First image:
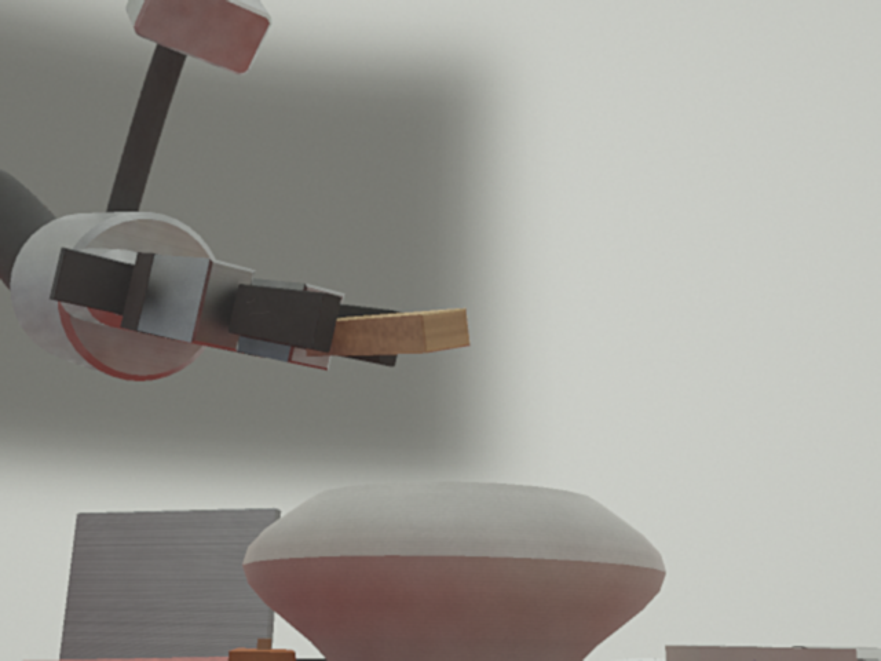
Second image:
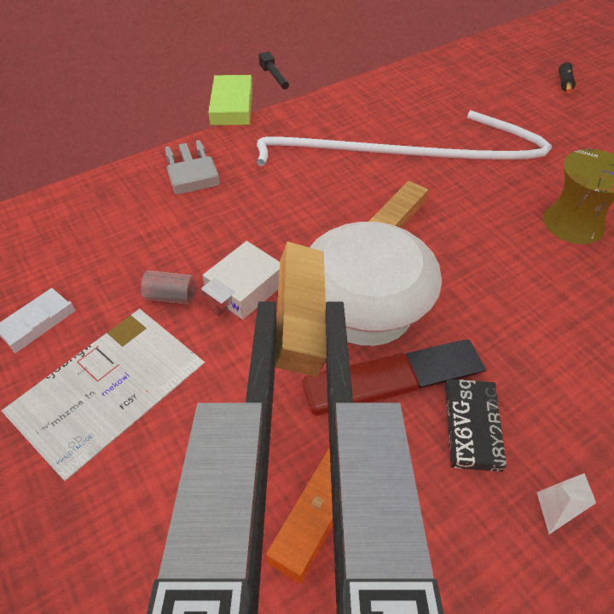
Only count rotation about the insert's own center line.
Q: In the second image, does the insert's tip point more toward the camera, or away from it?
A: Away

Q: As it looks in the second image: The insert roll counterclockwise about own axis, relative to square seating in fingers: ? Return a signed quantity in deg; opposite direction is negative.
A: -18.1

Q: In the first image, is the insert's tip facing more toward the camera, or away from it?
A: Toward

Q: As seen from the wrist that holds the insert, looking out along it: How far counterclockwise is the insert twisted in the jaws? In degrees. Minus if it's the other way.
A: -18.1

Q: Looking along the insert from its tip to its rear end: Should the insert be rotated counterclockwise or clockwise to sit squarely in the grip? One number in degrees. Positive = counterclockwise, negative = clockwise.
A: -18.1
